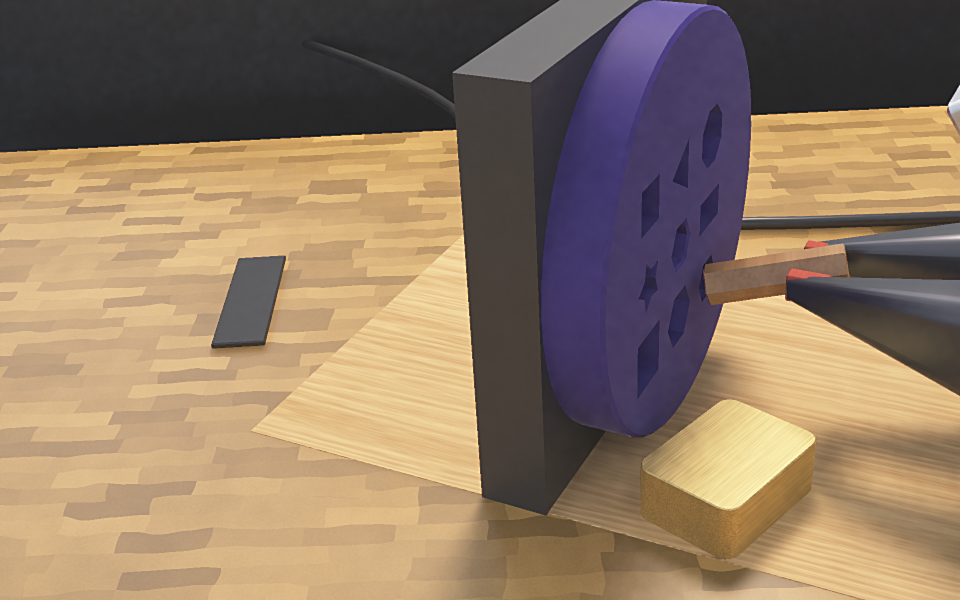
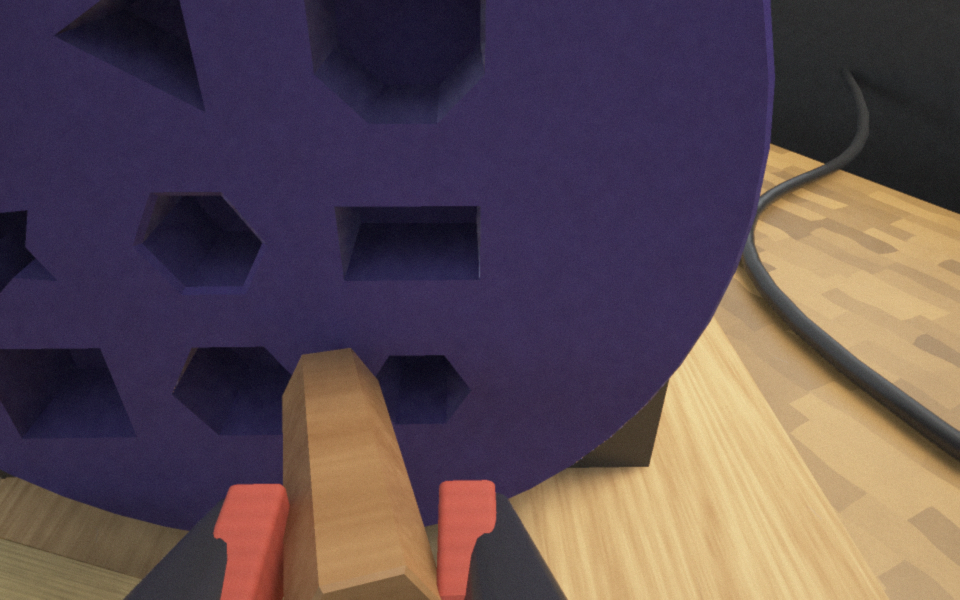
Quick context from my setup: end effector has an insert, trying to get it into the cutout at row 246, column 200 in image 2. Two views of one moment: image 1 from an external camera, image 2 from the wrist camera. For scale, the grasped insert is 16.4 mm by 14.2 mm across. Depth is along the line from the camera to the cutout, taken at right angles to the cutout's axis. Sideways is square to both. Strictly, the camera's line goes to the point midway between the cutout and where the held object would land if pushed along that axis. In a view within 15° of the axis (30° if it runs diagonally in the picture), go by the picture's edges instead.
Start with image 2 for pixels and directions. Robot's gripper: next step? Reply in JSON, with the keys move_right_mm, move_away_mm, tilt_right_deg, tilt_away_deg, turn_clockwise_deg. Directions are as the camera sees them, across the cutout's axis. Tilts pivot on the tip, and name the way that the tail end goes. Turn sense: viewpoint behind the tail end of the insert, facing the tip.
{"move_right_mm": -28.2, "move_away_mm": -14.0, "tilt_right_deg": -7, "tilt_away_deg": 19, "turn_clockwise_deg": 0}
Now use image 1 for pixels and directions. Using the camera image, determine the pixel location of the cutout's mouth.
(681, 245)
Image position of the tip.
(706, 284)
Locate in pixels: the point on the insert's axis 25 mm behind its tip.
(770, 275)
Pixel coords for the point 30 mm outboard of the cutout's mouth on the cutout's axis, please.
(759, 259)
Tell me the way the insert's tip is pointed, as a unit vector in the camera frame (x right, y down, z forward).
[-0.94, 0.14, 0.32]
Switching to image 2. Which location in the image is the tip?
(331, 386)
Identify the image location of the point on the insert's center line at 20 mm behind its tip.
(340, 448)
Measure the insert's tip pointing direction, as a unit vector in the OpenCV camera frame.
[-0.29, -0.33, 0.90]
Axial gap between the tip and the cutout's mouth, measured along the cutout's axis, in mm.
4.9 mm
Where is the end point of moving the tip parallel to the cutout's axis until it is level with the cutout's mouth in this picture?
(335, 368)
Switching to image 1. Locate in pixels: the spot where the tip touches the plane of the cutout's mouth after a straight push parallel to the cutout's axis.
(695, 282)
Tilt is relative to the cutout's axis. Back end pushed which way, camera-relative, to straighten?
Toward the camera.
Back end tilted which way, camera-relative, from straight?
Away from the camera.
